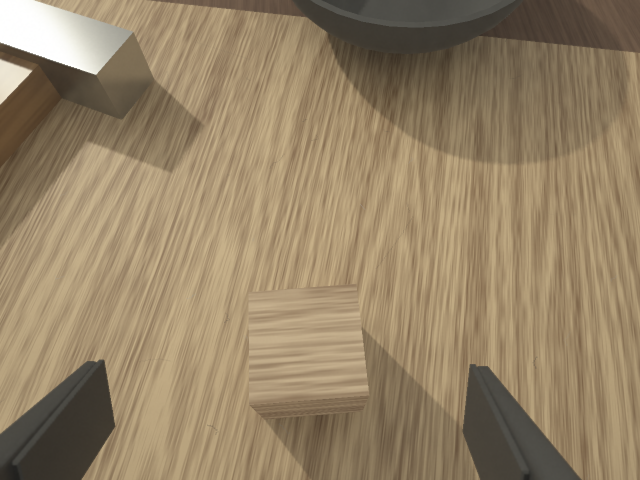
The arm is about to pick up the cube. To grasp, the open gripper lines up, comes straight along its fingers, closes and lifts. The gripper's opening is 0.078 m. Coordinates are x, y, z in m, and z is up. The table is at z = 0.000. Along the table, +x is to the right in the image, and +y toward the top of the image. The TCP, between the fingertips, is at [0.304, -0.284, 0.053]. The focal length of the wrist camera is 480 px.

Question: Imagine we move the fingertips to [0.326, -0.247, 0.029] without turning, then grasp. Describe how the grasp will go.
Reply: It's held firmly, and lifts cleanly.

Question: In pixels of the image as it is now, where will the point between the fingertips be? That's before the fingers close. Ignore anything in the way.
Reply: [371, 280]
